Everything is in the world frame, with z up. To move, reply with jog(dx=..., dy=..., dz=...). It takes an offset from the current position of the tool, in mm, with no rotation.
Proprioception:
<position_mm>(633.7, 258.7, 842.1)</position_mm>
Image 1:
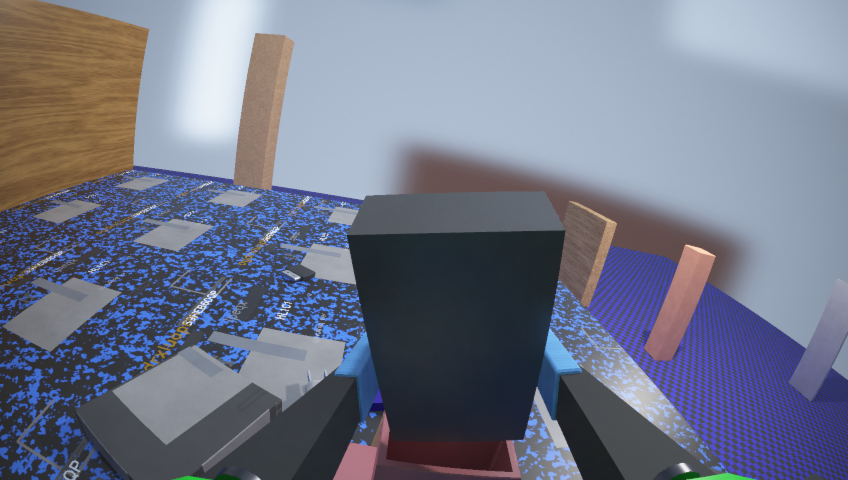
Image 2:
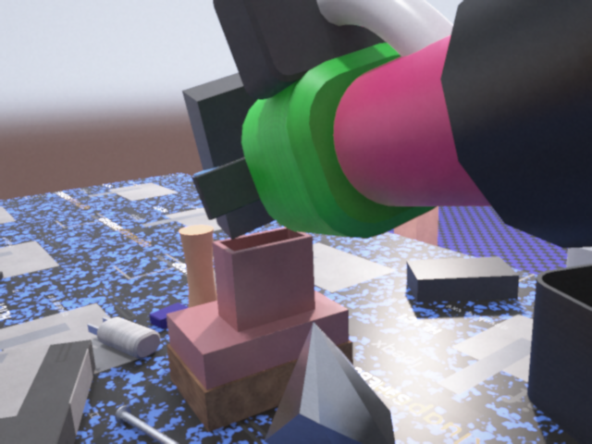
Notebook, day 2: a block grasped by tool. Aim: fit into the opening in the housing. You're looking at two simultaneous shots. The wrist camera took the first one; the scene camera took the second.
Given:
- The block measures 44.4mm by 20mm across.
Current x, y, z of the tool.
(633.7, 258.7, 842.1)
